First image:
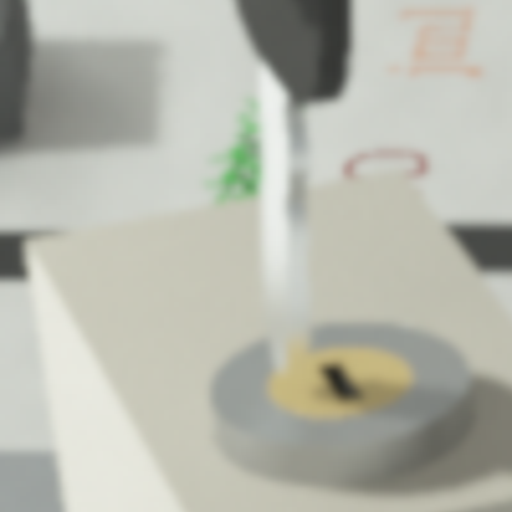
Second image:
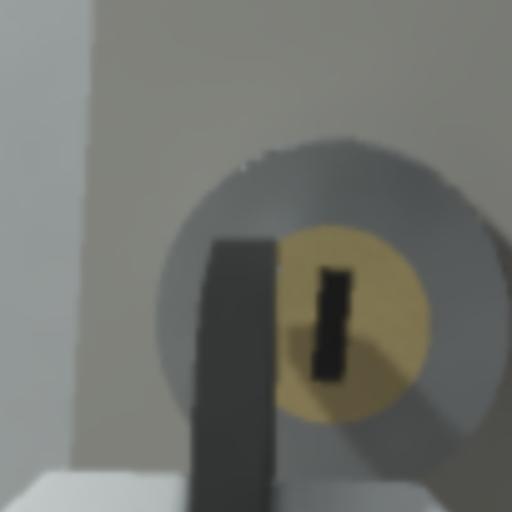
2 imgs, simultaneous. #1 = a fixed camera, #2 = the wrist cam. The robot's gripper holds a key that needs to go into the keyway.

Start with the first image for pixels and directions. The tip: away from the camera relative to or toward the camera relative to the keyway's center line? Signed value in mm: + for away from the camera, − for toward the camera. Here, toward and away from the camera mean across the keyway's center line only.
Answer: -0.2

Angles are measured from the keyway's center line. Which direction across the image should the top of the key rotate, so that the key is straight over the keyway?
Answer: Left

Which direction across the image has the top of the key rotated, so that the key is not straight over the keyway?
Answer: Right

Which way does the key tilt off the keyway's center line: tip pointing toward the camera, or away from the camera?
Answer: Away

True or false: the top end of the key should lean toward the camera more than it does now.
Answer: False
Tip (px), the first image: (288, 368)
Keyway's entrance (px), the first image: (340, 382)
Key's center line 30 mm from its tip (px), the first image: (286, 91)
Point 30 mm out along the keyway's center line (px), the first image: (308, 98)
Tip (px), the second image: (264, 311)
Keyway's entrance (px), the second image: (332, 326)
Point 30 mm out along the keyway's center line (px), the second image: (295, 406)
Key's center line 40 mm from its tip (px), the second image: (241, 496)
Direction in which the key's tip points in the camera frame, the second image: [-0.01, -0.39, 0.92]
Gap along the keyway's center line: 2.1 mm
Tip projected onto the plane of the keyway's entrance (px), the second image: (267, 306)
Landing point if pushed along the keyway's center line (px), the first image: (291, 388)
